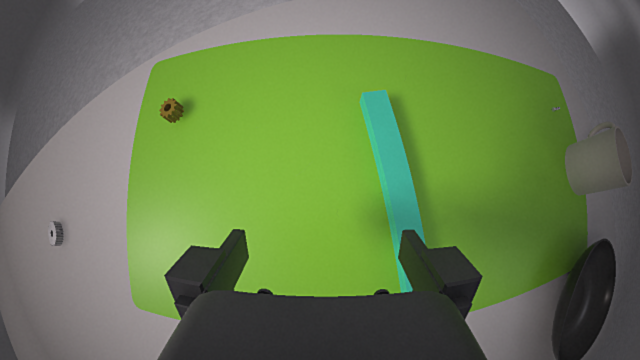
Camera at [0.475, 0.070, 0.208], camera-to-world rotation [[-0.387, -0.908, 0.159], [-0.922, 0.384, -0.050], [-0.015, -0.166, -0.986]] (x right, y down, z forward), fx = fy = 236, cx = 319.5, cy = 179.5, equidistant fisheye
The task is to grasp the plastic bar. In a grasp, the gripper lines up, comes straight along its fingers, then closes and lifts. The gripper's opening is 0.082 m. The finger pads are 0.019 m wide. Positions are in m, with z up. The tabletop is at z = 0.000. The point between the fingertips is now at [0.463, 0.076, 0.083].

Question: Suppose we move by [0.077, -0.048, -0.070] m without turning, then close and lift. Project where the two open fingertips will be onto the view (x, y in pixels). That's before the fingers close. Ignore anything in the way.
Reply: [293, 131] and [385, 132]

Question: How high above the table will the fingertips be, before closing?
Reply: 0.013 m

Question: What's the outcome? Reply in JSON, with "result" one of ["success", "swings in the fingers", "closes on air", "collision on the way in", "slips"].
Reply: {"result": "collision on the way in"}
